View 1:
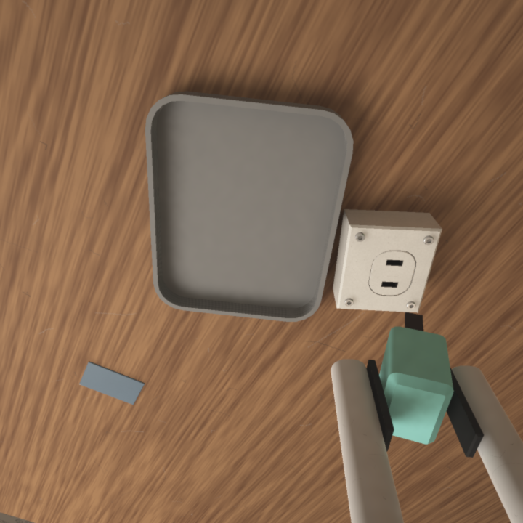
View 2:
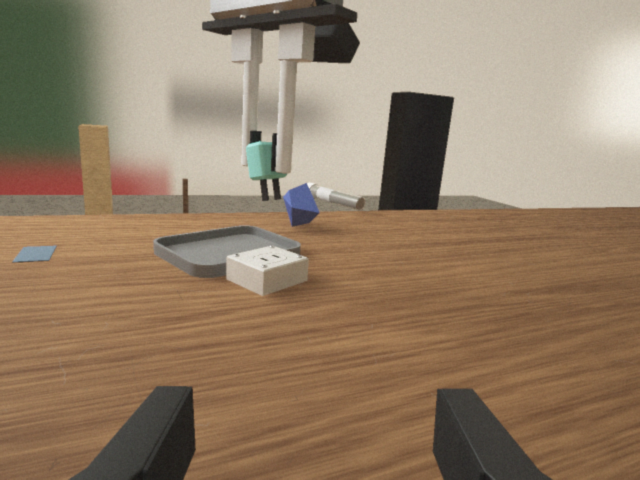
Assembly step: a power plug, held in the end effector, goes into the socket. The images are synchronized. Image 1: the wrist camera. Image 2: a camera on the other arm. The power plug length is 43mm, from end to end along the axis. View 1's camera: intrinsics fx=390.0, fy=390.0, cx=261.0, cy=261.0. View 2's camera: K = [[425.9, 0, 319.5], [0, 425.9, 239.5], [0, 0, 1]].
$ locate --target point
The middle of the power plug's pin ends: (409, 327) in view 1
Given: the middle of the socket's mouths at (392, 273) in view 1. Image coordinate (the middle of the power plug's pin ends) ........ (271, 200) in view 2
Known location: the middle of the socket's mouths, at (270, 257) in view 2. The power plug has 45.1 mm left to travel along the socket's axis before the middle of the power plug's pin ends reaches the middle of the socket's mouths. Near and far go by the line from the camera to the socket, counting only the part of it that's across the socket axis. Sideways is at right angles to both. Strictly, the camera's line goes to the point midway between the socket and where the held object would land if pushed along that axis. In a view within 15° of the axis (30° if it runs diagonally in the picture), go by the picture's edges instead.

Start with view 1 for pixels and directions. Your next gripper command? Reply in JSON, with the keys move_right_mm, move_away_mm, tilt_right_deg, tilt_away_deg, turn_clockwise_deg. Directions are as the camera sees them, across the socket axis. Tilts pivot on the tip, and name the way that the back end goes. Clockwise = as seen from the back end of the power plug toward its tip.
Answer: {"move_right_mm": 2.1, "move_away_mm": 4.7, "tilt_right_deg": 12, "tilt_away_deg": 8, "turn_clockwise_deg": 0}
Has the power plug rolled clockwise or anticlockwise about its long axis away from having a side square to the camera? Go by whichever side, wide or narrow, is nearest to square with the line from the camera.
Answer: Clockwise
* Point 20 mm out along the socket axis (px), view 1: (402, 297)
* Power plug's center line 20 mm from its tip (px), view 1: (410, 362)
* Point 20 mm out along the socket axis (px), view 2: (271, 233)
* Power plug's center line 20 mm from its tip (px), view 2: (268, 174)
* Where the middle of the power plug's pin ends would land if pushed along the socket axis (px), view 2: (269, 255)
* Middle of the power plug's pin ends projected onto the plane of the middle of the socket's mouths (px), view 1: (384, 268)
